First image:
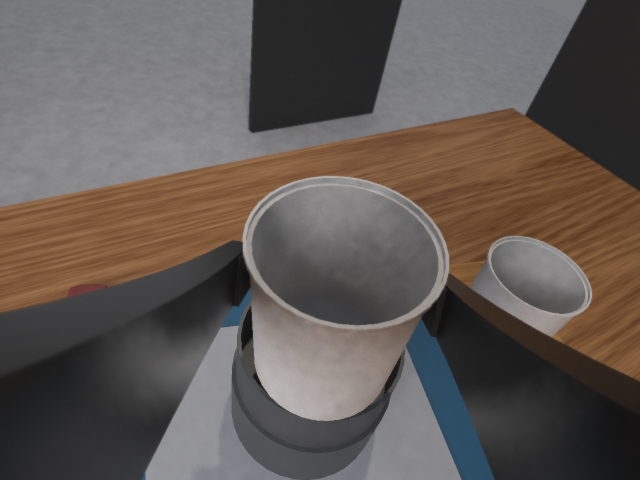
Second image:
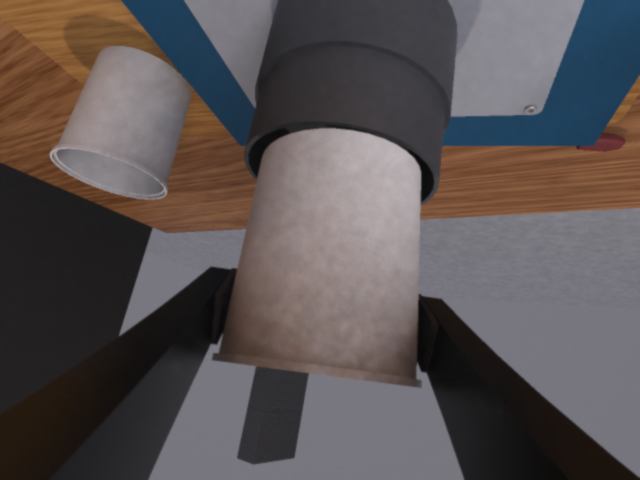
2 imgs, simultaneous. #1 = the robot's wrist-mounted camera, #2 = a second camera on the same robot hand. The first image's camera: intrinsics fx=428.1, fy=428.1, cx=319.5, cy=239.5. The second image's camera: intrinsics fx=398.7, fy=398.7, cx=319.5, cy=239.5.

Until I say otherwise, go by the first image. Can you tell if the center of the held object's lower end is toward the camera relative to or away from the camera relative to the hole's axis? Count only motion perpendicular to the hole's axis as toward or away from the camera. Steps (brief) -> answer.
The first image: leading end at (322, 352), hole at (322, 336)
The second image: leading end at (340, 175), hole at (339, 179)
Let g be the gap along the axis, d the offset away from the first image's camera, and s the offset to the right in the first image
s ≈ 1.7 mm
In the first image it looks -6.1 mm out along the axis: 0.55 g + 0.84 d - 0.01 s = -6.1
In the second image it looks -1.4 mm out along the axis: 0.9 g + 0.43 d - 0.08 s = -1.4
Solving: g = 3.0 mm, d = -9.2 mm
Final answer: toward

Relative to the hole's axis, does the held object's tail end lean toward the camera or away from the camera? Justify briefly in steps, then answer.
Leading end at (322, 352)
50 mm back along its center line: (339, 274)
If it were straight, that would be at (346, 272)
The difference has a component of 3.4 px toward the camera
At about 2.32 px/mm, that's 3.4 / 2.32 = 1.5 mm
Its tail end leans asin(1.5 / 50) = 2° that way, so its leading end points away from the camera
Final answer: toward

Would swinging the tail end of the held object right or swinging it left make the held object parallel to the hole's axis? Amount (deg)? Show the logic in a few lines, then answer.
Leading end at (322, 352)
50 mm back along its center line: (339, 274)
If it were straight, that would be at (346, 272)
The difference has a component of 5.9 px left
At about 3.12 px/mm, that's 5.9 / 3.12 = 1.9 mm
Its tail end leans asin(1.9 / 50) = 2° that way, so its leading end points right
Final answer: right, 2 degrees
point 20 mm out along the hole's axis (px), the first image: (330, 308)
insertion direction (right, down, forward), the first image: [-0.15, 0.70, 0.70]
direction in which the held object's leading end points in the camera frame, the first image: [-0.11, 0.69, 0.72]
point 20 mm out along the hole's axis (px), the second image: (330, 229)
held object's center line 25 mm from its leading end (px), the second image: (331, 243)
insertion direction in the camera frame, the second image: [0.17, -0.94, 0.30]
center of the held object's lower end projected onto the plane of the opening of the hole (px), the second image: (341, 167)
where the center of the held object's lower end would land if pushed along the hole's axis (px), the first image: (321, 356)
